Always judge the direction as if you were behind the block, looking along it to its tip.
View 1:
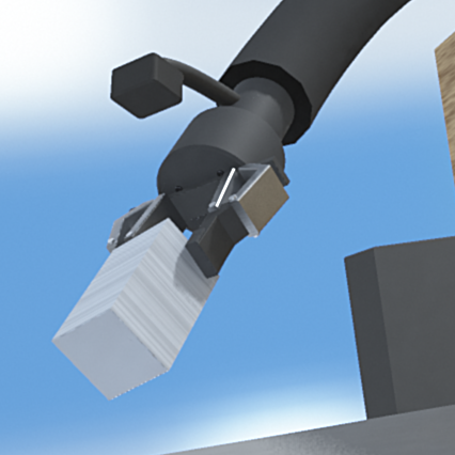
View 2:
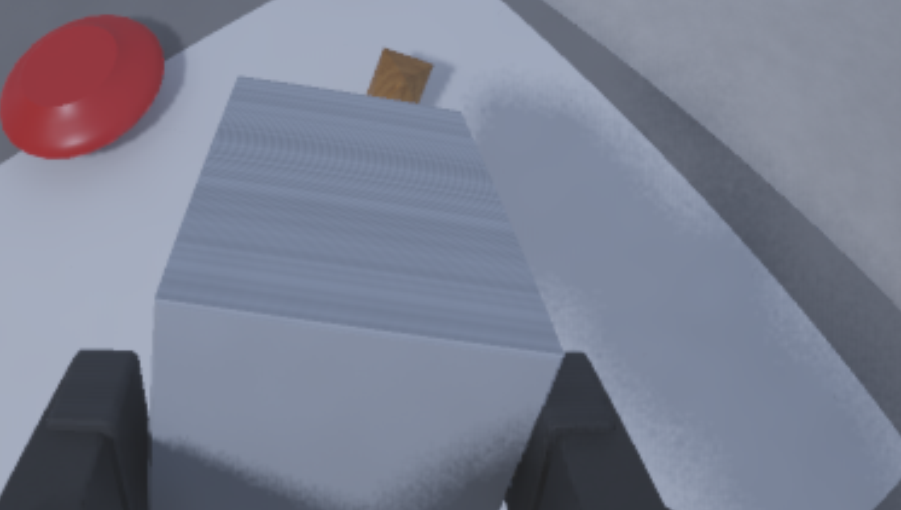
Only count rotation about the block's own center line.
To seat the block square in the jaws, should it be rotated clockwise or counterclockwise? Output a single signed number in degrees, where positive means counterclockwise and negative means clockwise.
9.3
